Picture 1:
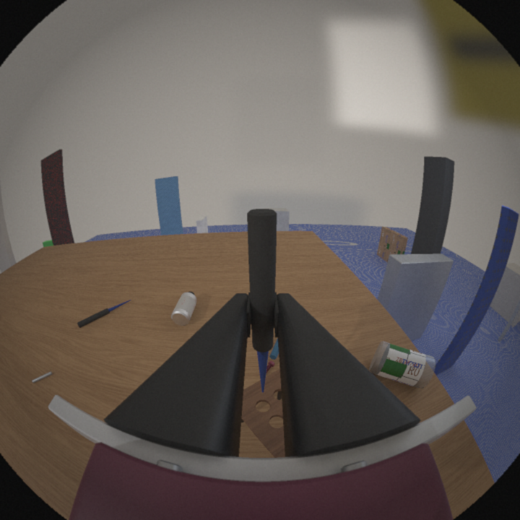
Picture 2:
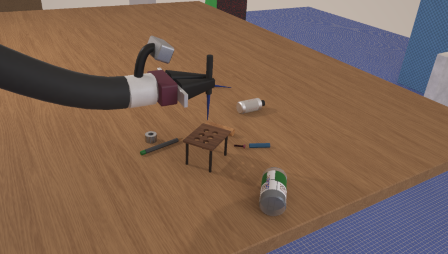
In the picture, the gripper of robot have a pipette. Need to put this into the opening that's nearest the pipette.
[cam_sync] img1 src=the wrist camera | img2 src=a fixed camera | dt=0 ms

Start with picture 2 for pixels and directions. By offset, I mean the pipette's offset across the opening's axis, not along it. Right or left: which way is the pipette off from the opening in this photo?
It's off to the right.
